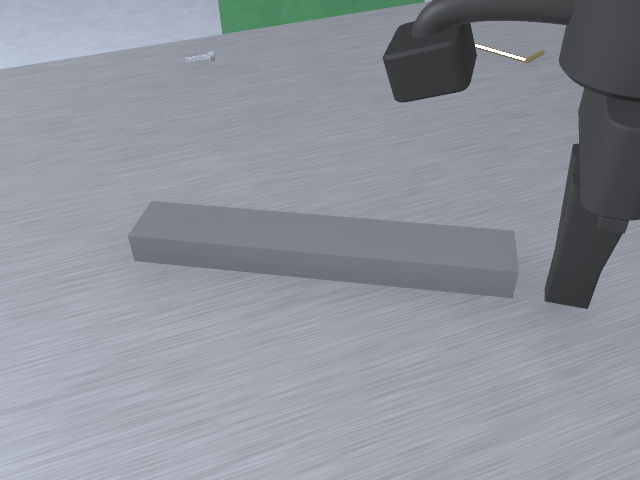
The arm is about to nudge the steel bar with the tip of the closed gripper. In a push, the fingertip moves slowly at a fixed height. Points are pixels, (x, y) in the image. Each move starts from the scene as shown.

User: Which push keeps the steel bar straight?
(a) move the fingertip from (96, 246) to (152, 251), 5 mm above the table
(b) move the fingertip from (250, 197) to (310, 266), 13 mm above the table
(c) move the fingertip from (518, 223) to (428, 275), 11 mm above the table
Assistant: (a)

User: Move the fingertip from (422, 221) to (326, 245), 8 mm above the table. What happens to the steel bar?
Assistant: It slides, and turns clockwise by about 5° (seen from above).

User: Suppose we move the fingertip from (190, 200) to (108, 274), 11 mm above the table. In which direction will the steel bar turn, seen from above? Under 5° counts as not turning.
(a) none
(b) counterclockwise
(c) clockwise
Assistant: b

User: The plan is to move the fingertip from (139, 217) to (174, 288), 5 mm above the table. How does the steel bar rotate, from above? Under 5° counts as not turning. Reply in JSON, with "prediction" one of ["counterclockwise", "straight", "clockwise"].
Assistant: {"prediction": "counterclockwise"}

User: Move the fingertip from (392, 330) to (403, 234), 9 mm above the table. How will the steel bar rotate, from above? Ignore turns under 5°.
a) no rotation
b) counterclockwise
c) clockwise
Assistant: b

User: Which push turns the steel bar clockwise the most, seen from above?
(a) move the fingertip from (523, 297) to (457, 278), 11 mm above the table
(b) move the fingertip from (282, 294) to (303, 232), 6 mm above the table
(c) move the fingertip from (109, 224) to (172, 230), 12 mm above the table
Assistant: (b)
